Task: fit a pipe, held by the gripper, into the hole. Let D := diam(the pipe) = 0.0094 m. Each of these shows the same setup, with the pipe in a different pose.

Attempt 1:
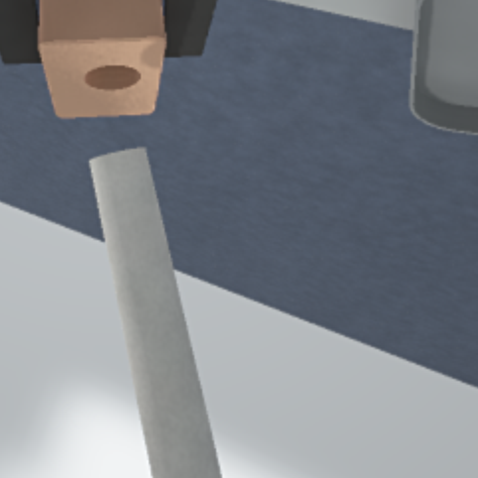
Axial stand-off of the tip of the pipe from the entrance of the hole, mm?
13.9 mm

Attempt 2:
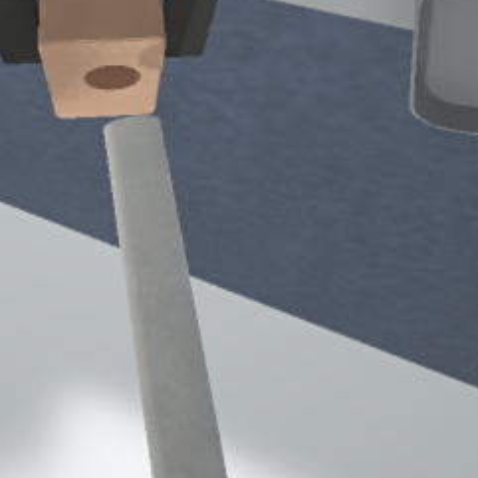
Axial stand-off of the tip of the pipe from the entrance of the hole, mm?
9.5 mm
